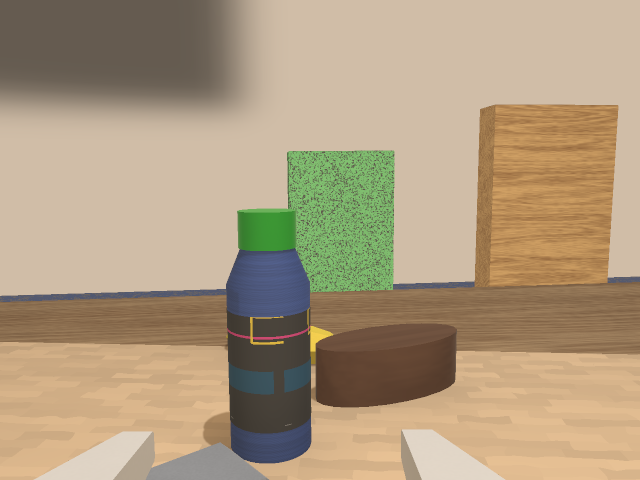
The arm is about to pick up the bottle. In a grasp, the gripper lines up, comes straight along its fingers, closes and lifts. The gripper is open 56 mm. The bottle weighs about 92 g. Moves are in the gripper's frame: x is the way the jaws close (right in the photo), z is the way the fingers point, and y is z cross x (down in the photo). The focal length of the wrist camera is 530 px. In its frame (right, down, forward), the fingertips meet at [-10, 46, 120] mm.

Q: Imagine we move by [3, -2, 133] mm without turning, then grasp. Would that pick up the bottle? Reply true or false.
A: false

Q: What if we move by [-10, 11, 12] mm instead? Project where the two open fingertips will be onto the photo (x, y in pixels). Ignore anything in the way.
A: [130, 462] and [352, 460]

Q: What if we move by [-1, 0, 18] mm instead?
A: [171, 409] and [385, 407]

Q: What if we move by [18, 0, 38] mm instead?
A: [255, 379] and [443, 378]

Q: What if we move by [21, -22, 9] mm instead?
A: [250, 335] and [484, 334]

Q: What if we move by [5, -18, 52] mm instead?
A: [217, 307] and [392, 306]
